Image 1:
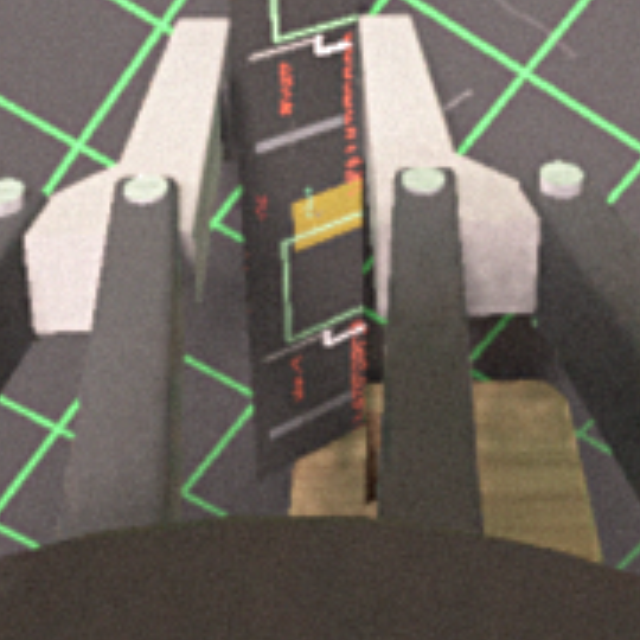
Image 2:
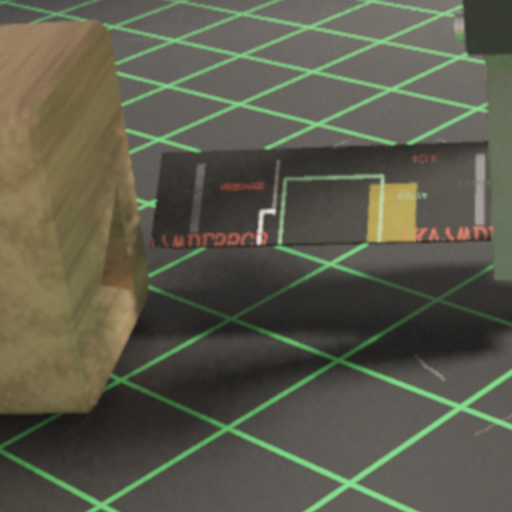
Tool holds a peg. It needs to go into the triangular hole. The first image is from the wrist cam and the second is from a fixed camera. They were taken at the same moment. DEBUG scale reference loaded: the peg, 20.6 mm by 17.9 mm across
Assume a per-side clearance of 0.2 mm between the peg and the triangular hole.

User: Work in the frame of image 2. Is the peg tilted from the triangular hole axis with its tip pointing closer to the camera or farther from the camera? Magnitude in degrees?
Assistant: 0°
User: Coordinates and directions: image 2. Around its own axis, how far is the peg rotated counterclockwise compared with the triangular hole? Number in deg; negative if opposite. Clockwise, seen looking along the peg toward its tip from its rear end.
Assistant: +3
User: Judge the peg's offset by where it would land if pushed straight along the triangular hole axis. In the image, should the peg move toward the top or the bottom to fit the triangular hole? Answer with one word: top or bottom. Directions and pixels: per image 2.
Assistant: bottom
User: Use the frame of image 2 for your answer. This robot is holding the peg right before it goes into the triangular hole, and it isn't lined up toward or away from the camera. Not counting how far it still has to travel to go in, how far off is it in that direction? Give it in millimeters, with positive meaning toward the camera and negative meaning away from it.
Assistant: -16.7 mm
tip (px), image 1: (295, 430)
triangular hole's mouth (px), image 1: (401, 452)
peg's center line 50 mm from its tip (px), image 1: (284, 172)
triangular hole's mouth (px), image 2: (117, 253)
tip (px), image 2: (163, 216)
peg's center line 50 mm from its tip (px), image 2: (428, 208)
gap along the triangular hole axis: 4.3 mm
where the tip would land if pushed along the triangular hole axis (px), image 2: (141, 216)
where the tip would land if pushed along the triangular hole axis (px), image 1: (296, 450)
